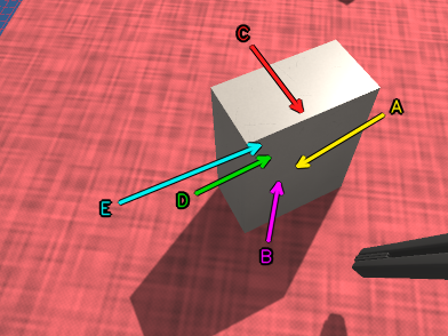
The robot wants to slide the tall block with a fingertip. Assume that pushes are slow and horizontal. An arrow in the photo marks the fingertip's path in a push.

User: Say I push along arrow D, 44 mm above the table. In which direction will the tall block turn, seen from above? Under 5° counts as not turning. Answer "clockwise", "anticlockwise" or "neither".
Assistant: anticlockwise
